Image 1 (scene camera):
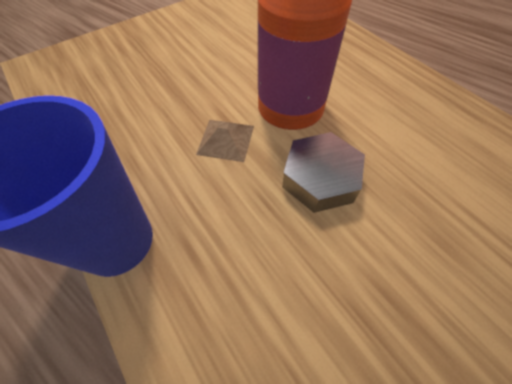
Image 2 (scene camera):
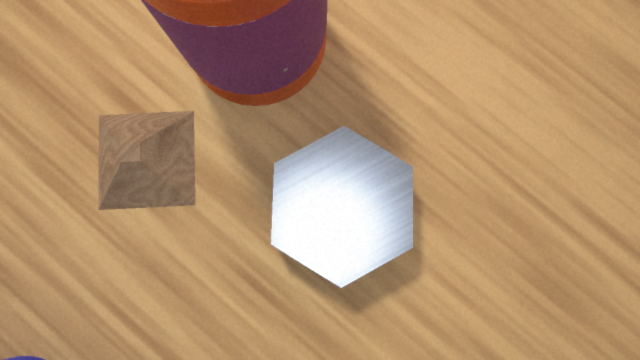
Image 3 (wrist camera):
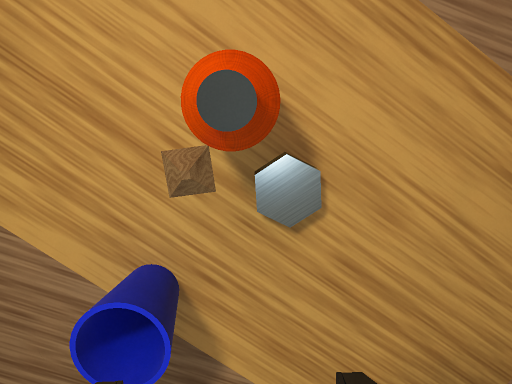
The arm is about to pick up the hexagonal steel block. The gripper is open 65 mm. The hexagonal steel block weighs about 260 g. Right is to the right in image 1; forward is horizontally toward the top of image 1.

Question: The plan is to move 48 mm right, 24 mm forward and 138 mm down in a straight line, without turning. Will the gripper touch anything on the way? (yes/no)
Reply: no
